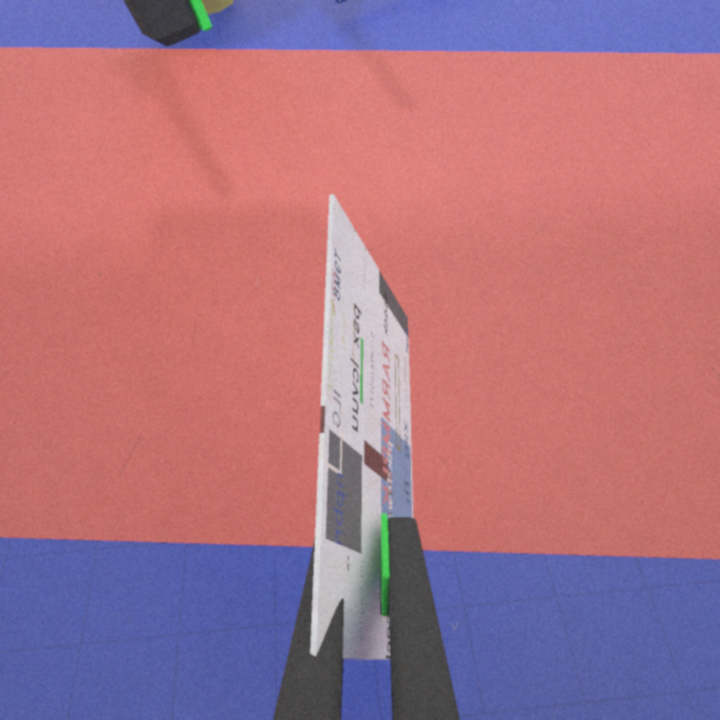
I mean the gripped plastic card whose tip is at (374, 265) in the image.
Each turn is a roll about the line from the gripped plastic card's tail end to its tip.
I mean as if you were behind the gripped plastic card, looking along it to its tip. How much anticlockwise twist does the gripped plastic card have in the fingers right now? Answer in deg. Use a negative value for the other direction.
20
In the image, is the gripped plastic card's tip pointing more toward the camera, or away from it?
Away
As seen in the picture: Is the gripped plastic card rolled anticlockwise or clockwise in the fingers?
Anticlockwise
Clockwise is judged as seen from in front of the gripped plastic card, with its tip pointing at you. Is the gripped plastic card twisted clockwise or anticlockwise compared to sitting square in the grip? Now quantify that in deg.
Clockwise, 20 degrees
